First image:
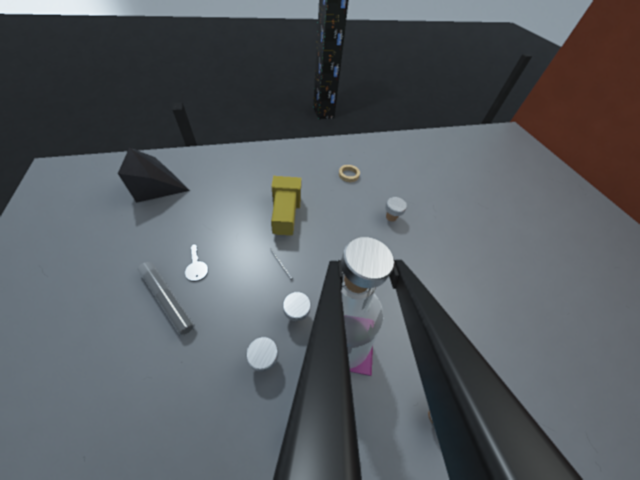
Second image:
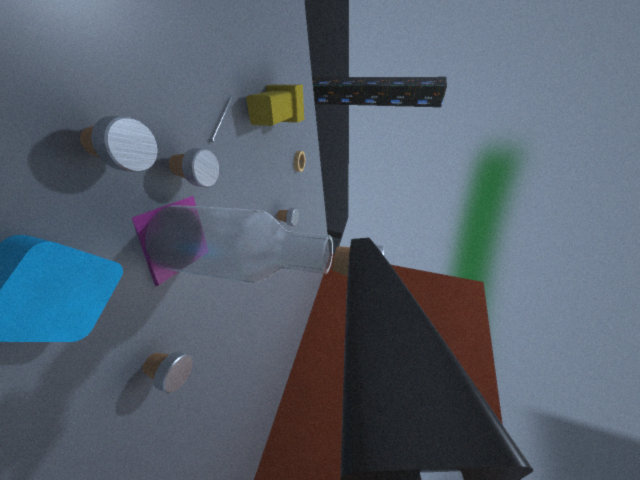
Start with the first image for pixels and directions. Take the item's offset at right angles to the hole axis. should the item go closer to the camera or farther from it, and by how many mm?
farther from the camera, 4 mm

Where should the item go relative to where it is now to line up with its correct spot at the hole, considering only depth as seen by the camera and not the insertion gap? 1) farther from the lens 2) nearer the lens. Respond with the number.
1

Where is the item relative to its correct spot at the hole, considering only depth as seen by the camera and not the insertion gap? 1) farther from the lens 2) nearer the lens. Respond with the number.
2

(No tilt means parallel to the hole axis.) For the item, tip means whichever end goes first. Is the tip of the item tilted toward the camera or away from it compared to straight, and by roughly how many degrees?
Toward the camera, 2°

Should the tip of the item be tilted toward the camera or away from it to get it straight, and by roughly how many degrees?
Away from the camera, 2°

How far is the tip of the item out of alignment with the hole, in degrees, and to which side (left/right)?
9 degrees, left

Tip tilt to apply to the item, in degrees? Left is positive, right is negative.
-9°

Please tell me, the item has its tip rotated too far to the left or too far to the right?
Too far to the left.
